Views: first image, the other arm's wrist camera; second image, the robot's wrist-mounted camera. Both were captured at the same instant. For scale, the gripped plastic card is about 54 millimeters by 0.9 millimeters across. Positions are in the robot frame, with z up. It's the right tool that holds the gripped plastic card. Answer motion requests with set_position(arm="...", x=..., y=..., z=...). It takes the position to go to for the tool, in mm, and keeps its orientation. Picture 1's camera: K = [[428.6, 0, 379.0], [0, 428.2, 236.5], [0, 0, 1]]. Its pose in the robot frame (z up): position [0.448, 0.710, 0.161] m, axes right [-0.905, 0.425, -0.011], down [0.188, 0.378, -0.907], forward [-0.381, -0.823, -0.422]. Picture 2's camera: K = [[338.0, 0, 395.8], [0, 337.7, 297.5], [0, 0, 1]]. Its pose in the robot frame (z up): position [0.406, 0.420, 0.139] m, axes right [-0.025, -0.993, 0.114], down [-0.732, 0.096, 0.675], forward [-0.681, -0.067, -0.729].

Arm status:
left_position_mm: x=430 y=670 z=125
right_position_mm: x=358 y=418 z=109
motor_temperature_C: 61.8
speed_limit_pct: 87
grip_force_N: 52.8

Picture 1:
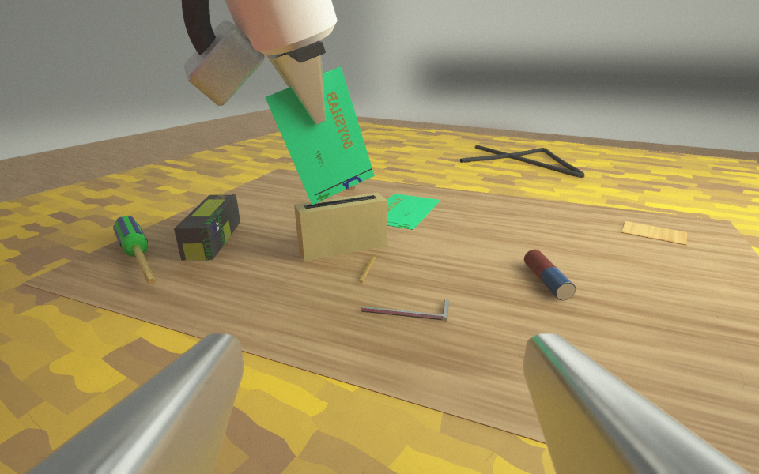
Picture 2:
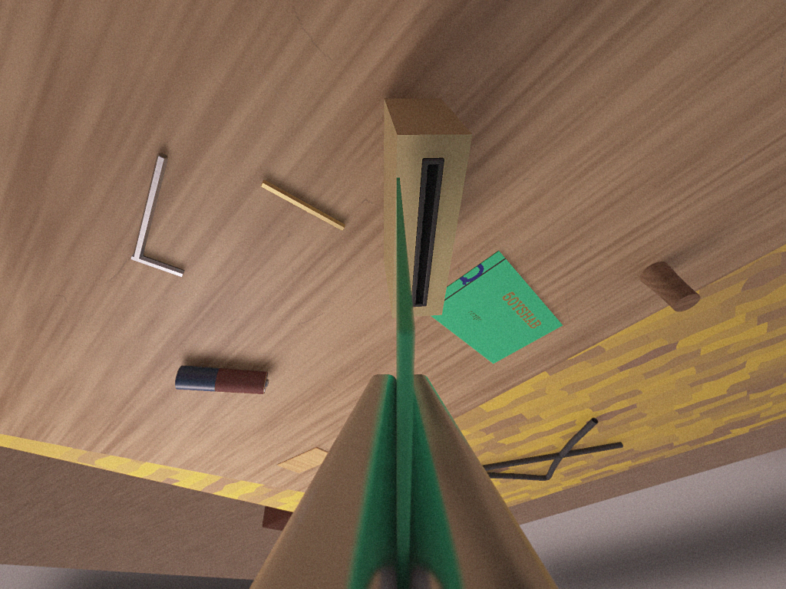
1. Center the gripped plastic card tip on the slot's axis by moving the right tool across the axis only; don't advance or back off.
set_position(arm="right", x=357, y=407, z=109)
